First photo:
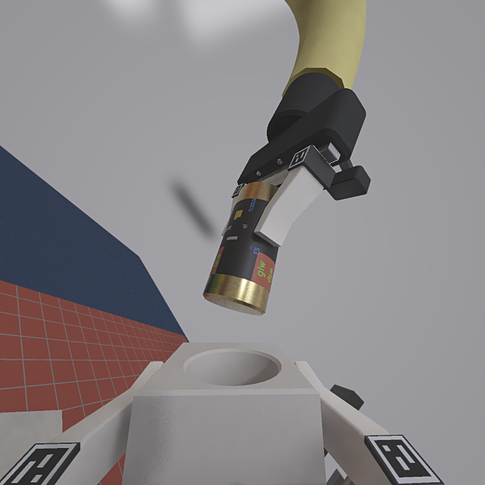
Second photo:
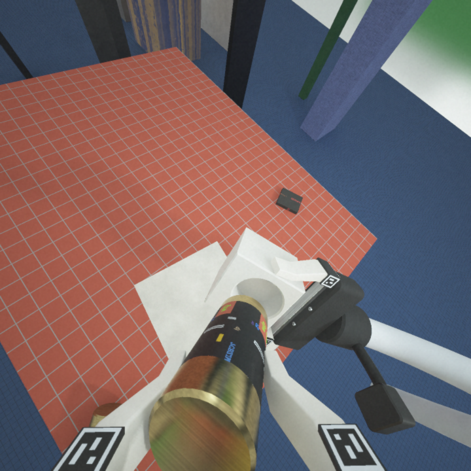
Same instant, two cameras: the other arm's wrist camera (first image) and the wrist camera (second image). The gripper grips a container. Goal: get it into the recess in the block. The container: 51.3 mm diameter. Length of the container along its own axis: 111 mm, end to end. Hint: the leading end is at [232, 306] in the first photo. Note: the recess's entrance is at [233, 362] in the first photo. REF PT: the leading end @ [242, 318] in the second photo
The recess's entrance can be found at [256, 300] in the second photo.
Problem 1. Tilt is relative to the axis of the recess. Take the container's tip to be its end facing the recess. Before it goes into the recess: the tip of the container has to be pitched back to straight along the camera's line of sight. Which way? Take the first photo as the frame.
Away from the lens

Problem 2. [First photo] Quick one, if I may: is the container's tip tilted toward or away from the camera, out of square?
Toward

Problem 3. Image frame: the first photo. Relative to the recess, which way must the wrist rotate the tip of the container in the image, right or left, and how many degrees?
Right, 14.9 degrees

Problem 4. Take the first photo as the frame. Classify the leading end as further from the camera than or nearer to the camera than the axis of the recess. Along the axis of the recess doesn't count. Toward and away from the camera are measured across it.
Further

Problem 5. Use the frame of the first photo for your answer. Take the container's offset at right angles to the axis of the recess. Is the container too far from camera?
Yes

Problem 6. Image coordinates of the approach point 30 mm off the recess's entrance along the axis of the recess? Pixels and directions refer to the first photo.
[234, 315]

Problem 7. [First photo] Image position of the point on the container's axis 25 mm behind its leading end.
[241, 276]

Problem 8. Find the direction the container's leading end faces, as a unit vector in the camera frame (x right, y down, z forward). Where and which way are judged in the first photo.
[-0.26, 0.86, -0.44]

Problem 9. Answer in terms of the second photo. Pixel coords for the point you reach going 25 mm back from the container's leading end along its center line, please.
[237, 332]

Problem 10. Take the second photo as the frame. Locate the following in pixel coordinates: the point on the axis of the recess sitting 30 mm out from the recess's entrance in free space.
[254, 320]

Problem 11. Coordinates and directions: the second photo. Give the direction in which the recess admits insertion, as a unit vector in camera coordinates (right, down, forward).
[0.18, -0.39, 0.90]

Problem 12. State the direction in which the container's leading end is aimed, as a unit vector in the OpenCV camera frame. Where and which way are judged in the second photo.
[0.22, -0.07, 0.97]

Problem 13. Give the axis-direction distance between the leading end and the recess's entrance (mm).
35

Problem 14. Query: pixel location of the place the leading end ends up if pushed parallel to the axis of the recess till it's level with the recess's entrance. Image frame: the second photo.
[247, 295]

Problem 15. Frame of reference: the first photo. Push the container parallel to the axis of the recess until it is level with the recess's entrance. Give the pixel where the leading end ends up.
[231, 356]

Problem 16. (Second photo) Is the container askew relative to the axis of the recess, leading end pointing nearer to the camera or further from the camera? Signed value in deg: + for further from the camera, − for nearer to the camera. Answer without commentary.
18.6

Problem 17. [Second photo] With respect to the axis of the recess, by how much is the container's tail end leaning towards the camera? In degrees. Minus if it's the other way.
18.6
